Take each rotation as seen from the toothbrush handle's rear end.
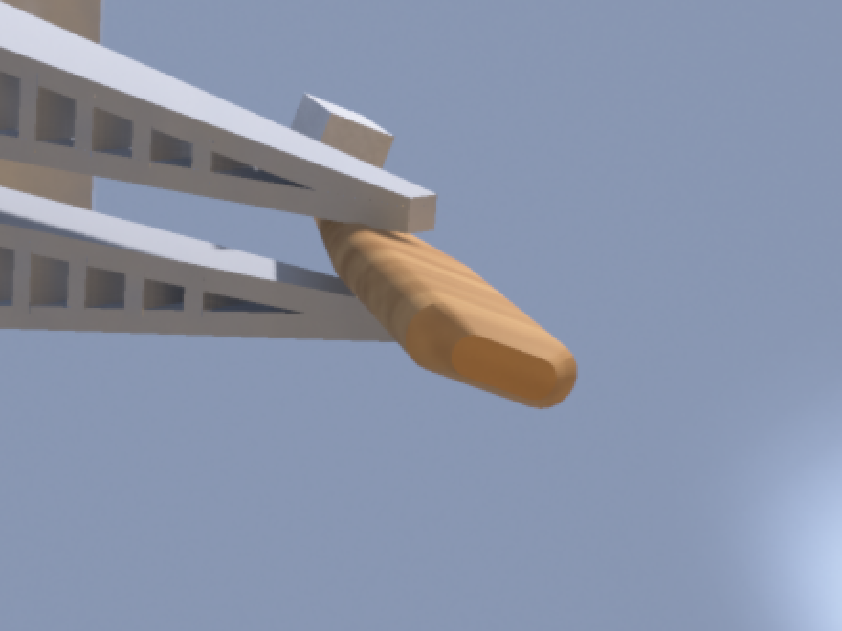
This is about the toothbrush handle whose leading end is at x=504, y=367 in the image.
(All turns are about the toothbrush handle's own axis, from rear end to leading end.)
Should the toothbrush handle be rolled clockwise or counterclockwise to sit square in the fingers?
Clockwise
